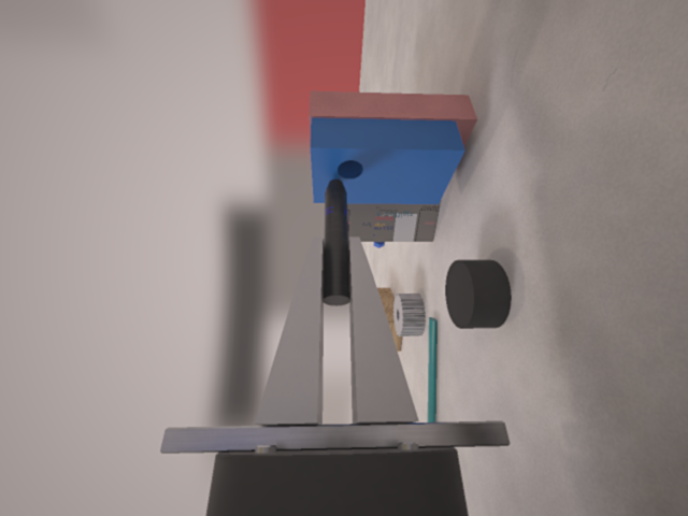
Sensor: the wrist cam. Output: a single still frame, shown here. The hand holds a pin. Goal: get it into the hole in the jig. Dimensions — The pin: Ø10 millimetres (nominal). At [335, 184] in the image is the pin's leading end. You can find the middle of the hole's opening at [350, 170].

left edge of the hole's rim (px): [337, 170]
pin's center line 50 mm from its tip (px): [336, 284]
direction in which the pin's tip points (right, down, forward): [-0.02, -0.86, 0.50]
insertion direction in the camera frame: [-0.03, -0.87, 0.49]
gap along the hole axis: 3 mm
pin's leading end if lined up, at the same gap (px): [350, 174]
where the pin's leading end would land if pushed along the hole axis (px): [335, 179]
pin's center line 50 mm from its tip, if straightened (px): [337, 285]

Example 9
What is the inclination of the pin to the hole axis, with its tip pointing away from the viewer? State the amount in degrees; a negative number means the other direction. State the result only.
+1

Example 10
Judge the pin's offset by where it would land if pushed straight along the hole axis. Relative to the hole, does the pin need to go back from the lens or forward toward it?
Forward toward the lens, 6 mm.

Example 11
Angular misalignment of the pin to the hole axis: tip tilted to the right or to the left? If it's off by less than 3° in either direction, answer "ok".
ok
